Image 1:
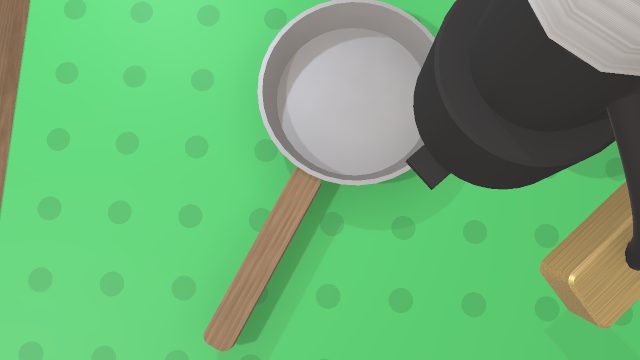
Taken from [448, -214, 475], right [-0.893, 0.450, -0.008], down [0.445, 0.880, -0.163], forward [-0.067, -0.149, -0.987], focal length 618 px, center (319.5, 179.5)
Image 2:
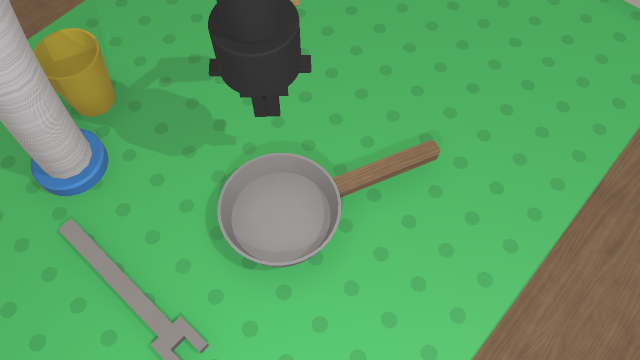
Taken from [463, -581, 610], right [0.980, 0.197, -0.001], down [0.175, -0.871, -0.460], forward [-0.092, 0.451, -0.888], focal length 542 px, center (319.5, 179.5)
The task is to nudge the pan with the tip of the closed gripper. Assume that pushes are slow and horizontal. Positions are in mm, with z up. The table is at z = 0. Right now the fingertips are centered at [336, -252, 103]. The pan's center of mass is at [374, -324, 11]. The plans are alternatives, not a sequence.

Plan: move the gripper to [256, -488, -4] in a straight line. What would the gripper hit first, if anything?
The wrench

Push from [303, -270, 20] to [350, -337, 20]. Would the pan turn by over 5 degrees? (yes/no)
yes

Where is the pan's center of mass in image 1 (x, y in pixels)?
[345, 111]

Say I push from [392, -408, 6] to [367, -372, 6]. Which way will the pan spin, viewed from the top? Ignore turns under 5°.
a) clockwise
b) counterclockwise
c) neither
a

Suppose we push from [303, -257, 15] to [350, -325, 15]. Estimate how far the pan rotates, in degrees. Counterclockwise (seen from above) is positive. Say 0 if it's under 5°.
9

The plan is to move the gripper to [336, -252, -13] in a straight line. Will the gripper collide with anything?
Yes.

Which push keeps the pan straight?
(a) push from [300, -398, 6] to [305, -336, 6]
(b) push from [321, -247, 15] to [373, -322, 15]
(b)
